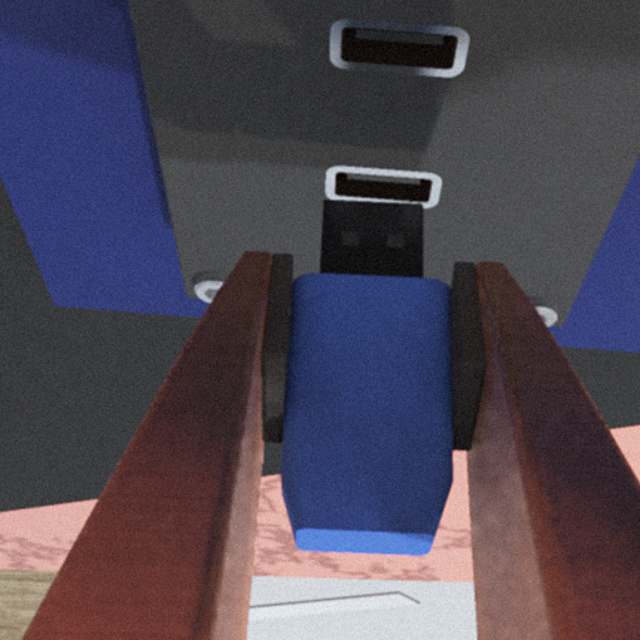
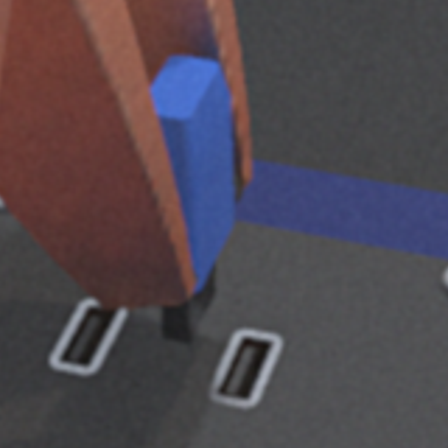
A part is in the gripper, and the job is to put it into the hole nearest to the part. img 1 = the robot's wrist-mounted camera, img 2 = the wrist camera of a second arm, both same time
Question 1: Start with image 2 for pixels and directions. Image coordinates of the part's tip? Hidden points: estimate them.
(189, 315)

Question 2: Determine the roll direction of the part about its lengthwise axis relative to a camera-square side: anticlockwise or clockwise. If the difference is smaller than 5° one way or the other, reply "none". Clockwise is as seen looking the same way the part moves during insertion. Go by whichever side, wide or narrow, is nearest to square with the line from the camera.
Clockwise

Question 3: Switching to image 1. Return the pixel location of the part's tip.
(372, 210)

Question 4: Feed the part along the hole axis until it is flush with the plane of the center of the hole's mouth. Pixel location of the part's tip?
(376, 147)

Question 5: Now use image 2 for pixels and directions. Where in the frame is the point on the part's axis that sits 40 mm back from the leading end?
(180, 96)

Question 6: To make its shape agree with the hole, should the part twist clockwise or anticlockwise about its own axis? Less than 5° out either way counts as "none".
none

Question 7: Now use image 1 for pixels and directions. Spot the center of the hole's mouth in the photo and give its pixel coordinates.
(382, 187)

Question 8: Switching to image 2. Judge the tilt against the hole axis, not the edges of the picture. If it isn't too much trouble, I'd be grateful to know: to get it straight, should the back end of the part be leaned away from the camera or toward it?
Toward

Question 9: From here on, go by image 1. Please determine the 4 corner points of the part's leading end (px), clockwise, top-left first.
(323, 197), (423, 202), (419, 223), (322, 219)

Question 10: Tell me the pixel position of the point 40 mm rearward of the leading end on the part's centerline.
(364, 527)

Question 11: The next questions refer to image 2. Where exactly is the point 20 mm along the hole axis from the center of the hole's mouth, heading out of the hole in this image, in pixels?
(241, 267)

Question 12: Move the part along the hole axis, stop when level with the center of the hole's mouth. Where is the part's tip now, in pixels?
(192, 363)

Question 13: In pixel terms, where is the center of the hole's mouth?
(245, 367)

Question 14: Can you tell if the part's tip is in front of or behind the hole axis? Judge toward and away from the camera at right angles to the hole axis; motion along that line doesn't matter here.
Behind

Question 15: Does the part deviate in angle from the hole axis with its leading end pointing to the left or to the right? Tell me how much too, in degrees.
Left, 1°

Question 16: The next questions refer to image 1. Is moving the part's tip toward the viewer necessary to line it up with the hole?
No
